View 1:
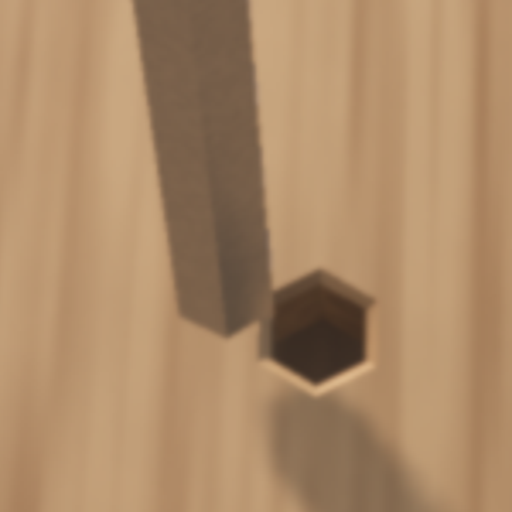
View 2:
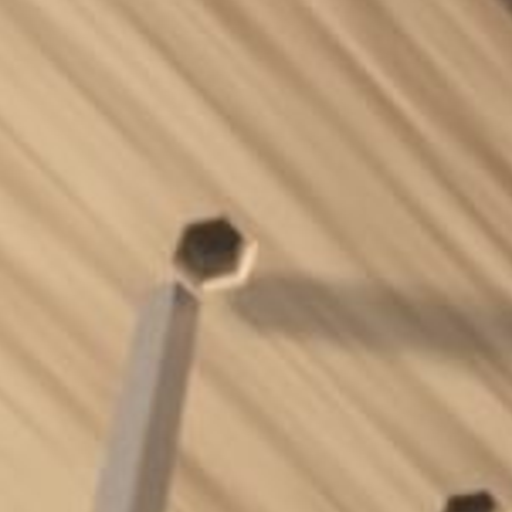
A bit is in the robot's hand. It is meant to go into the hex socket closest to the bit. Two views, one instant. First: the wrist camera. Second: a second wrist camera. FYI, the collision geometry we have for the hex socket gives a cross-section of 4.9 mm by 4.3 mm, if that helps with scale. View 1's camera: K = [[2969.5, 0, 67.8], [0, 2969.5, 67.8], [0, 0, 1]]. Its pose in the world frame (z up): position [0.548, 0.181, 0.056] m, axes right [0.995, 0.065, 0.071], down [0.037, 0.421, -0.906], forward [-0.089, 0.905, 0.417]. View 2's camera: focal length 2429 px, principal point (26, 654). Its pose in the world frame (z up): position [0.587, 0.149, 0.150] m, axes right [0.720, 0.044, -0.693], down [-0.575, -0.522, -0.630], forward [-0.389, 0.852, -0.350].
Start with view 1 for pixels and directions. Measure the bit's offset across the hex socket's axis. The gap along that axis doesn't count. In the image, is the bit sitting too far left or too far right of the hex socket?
Left
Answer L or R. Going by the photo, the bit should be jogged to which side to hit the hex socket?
R
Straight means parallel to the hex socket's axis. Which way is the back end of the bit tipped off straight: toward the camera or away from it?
The back end is tipped away from the camera.
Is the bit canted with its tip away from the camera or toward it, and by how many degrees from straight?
Tip toward the camera, 5°
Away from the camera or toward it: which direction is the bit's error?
Away from the camera.
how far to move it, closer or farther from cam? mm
closer, 0.8 mm
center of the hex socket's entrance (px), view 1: (317, 331)
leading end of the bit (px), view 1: (225, 292)
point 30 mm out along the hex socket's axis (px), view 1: (293, 35)
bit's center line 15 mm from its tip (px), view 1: (206, 125)
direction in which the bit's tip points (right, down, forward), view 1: [0.09, 0.49, 0.86]
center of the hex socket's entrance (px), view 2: (214, 253)
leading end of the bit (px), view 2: (168, 310)
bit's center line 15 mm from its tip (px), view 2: (150, 399)
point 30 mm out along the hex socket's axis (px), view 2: (210, 464)
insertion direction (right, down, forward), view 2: [0.07, -0.54, 0.84]
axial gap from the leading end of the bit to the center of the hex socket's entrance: 3.9 mm
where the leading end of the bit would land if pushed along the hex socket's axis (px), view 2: (170, 286)
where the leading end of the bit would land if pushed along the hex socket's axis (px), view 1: (230, 323)
